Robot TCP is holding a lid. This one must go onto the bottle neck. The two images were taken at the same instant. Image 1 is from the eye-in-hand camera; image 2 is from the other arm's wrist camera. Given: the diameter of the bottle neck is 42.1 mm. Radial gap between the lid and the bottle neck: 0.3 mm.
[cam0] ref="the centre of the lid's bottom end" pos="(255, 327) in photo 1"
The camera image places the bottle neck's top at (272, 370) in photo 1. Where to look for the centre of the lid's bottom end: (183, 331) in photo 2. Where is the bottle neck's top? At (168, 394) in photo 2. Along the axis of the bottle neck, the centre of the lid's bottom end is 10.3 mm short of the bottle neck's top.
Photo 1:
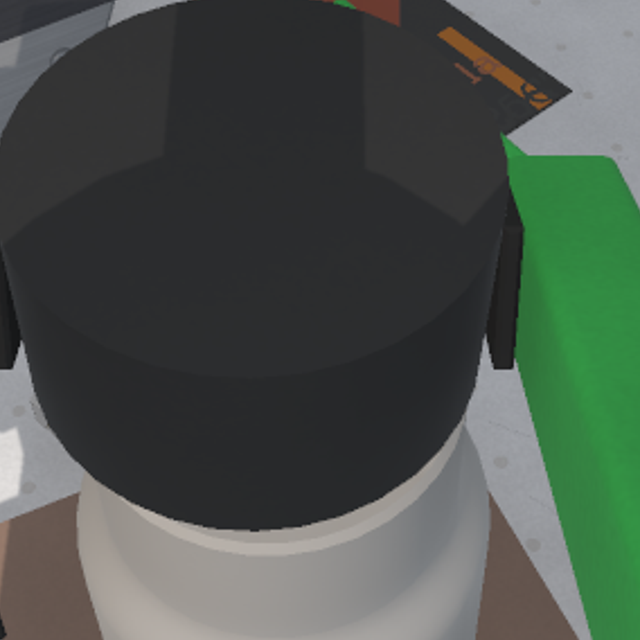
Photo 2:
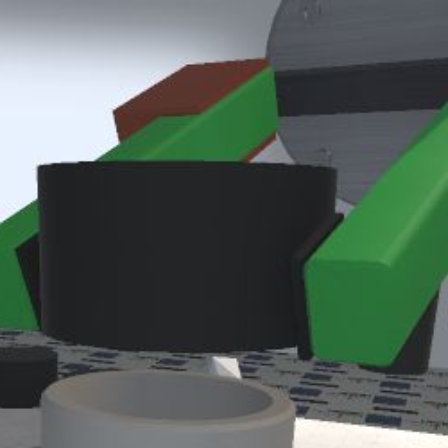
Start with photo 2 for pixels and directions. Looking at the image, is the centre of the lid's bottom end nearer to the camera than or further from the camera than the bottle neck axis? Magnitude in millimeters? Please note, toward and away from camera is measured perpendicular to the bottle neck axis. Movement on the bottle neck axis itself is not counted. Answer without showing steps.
0.8 mm further
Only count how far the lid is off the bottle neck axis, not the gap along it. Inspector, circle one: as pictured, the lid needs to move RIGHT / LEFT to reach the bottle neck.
Left
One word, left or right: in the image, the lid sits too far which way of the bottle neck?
right
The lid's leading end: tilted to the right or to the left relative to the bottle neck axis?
Right
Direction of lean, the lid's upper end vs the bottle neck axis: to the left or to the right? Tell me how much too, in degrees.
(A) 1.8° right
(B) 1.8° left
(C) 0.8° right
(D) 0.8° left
B
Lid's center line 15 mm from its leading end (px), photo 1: (252, 232)
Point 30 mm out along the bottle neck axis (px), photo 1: (257, 185)
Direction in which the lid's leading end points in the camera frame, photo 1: [0.00, 0.69, 0.73]
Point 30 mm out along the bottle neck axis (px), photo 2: (177, 203)
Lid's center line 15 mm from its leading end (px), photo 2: (185, 235)
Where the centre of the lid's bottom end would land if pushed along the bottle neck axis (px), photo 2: (180, 393)
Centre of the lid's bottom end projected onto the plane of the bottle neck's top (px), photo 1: (260, 384)
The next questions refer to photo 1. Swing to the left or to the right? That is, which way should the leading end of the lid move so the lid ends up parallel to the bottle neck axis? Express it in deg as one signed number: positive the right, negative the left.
2.1
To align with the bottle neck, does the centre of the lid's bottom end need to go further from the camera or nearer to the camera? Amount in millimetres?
1.5 mm further
